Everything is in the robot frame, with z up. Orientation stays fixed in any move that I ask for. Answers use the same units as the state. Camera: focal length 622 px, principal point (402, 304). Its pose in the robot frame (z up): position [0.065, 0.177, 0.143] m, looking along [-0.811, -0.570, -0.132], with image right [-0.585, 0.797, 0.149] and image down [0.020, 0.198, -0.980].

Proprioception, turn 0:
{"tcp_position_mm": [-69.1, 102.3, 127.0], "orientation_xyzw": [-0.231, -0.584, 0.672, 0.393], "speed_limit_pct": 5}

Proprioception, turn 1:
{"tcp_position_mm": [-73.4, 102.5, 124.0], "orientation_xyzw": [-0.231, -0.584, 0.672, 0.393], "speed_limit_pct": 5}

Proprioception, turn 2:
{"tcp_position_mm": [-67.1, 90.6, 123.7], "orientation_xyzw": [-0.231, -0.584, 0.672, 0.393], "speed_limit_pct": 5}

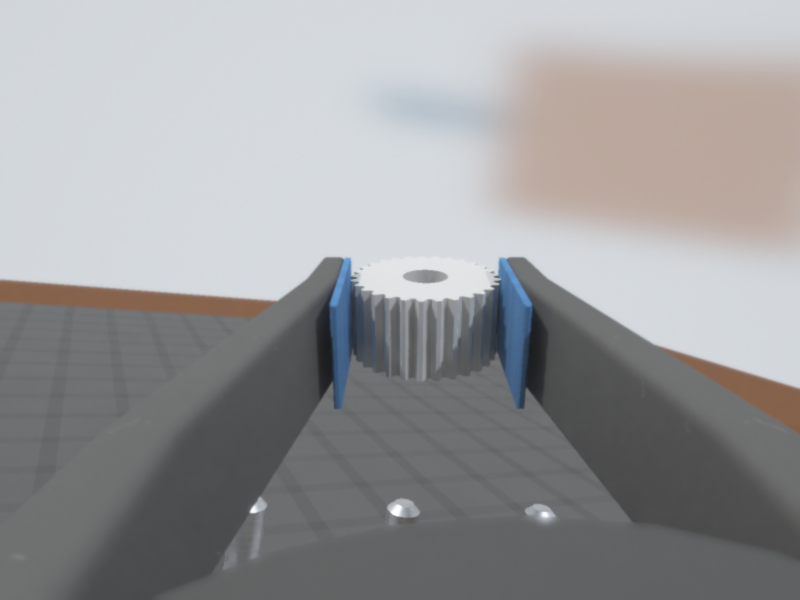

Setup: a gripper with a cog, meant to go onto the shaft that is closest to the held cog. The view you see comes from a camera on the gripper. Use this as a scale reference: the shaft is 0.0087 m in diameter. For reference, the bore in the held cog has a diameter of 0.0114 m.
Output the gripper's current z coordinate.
123.7
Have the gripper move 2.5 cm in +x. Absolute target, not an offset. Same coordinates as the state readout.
[-42.1, 90.6, 123.7]
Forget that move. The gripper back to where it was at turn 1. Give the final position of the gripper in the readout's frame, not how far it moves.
[-73.4, 102.5, 124.0]
